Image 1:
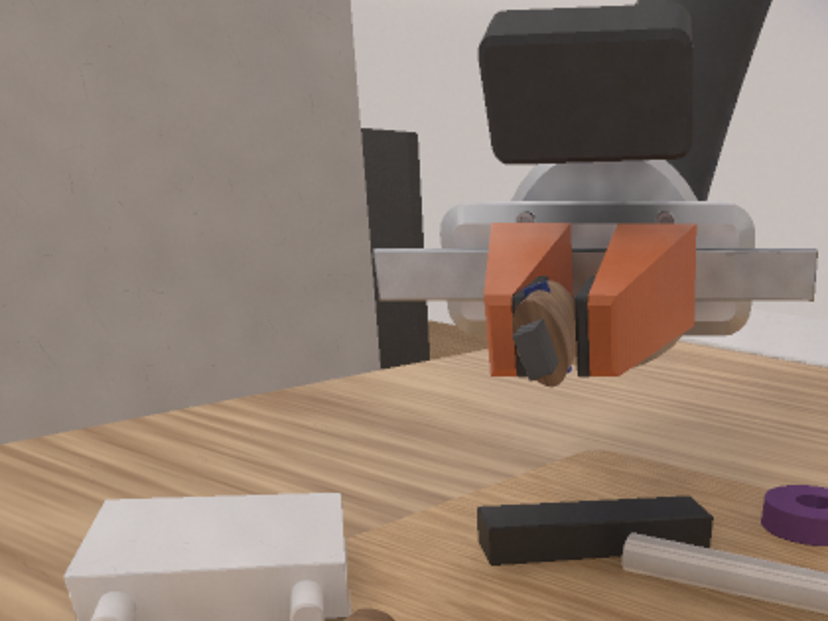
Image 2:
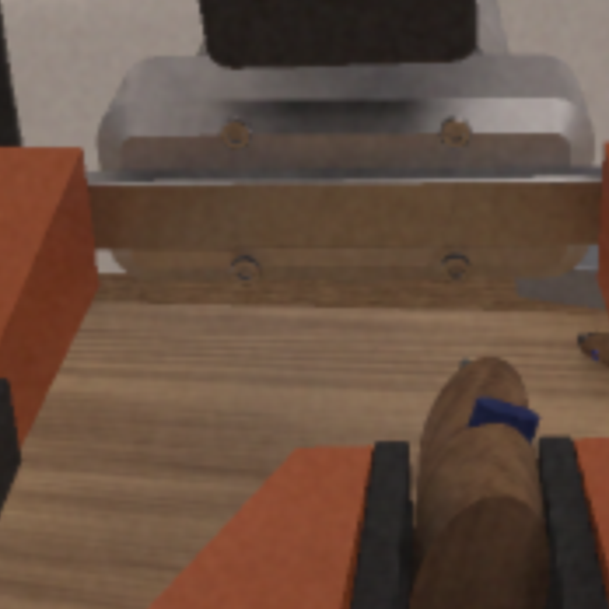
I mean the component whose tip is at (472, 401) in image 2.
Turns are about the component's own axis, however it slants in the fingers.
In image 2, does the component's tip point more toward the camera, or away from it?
Away
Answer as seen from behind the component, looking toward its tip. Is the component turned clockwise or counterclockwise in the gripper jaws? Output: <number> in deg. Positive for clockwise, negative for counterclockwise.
18
